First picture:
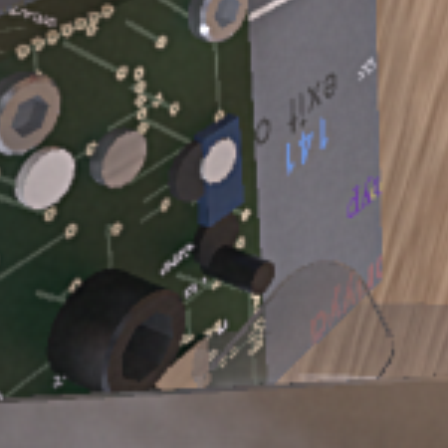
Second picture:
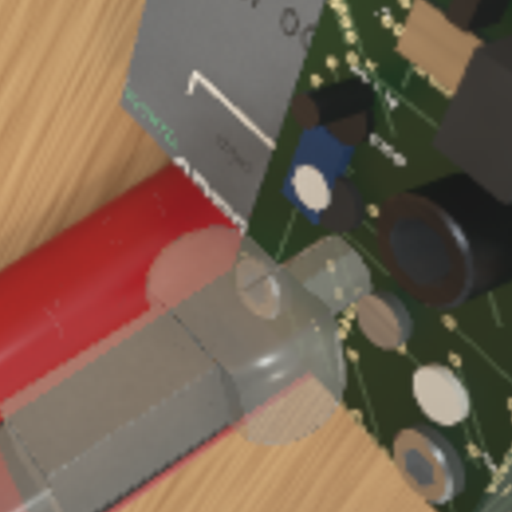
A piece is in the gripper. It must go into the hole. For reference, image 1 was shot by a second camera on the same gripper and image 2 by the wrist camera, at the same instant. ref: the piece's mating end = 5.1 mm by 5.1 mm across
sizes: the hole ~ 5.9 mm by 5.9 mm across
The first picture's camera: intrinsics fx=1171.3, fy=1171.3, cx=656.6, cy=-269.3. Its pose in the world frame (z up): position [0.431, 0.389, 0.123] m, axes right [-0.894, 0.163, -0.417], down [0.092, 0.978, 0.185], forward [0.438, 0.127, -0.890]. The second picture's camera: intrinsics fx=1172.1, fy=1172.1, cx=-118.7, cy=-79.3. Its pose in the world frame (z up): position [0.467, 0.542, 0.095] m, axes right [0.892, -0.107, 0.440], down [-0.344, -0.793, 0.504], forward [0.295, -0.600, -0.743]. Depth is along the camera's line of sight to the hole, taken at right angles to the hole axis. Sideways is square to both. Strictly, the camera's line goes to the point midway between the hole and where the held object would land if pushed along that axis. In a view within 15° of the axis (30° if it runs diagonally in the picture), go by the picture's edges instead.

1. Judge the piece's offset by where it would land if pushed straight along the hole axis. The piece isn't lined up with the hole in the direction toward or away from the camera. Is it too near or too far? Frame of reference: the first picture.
Too far
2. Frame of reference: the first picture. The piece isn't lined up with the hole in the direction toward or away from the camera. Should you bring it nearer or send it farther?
Nearer
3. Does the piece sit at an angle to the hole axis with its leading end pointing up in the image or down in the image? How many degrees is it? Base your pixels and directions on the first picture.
Down, 12°
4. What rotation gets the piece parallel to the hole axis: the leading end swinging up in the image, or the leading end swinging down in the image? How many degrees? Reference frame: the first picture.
Up, 12°
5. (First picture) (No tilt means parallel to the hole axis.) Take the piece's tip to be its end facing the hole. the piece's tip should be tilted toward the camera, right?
yes
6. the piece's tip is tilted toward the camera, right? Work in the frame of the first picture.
no
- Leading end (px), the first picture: x=213, y=361
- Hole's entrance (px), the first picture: x=147, y=346
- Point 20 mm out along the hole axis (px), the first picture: x=313, y=420
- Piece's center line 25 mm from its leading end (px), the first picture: x=418, y=371
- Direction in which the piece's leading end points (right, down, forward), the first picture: [-0.87, 0.21, 0.45]
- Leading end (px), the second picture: x=349, y=262
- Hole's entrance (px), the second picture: x=419, y=251
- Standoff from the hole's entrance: 6.9 mm
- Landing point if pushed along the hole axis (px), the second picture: x=406, y=239
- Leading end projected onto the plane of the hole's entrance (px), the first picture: x=160, y=337
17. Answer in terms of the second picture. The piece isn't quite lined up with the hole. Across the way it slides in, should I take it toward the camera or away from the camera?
toward
